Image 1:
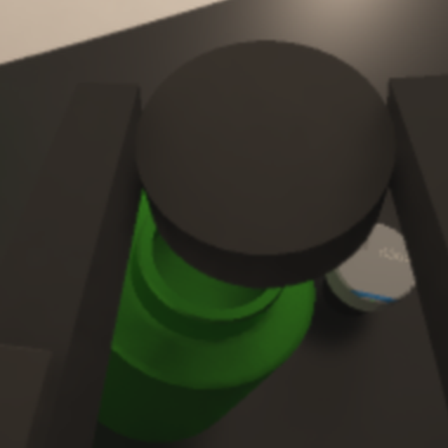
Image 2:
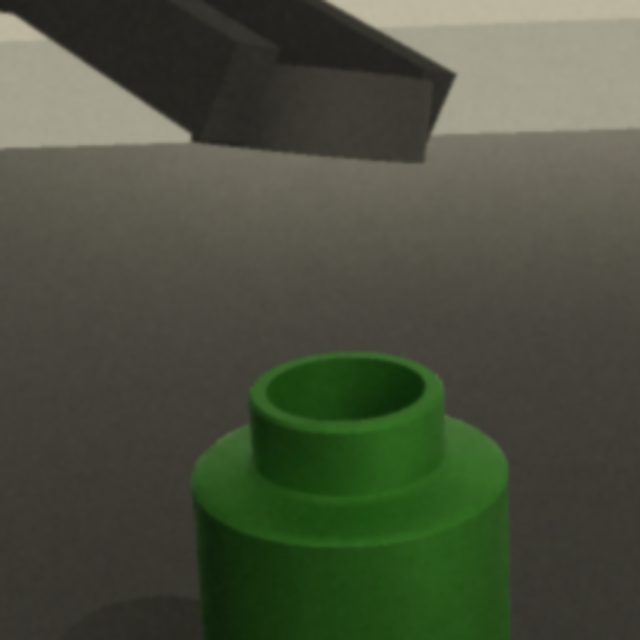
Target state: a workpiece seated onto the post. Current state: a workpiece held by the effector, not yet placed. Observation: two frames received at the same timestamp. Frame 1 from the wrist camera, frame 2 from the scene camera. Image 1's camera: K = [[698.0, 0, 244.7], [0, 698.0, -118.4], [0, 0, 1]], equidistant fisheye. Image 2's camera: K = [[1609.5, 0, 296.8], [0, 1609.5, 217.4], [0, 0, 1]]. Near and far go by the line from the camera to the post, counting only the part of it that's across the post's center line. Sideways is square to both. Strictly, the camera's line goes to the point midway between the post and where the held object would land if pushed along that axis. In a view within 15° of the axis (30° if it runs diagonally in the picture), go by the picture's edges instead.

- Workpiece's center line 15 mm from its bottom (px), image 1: (265, 138)
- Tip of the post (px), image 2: (345, 387)
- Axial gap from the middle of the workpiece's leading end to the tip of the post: 46.8 mm
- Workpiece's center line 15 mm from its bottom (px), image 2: (314, 73)
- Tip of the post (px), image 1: (215, 251)
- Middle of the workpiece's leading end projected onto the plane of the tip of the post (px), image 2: (318, 378)
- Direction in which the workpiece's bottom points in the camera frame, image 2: [-0.09, 0.99, 0.06]
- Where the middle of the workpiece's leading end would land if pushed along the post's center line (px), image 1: (212, 277)

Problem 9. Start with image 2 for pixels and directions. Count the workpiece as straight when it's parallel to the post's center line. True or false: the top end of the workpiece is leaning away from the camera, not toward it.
True

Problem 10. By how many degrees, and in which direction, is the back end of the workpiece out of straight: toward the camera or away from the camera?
14°, away from the camera
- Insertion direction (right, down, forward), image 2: [0.05, 0.95, 0.30]
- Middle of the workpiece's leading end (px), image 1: (265, 180)
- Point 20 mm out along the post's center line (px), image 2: (341, 292)

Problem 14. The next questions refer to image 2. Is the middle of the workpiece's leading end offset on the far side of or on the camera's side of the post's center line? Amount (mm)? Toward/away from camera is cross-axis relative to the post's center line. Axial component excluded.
Far side, 5.1 mm
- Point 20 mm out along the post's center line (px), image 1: (235, 214)
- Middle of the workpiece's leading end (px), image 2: (307, 152)

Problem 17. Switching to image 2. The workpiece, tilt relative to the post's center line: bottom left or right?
Left

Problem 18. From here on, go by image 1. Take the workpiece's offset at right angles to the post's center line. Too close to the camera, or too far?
Too close.

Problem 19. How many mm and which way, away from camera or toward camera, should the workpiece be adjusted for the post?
6.9 mm away from the camera.
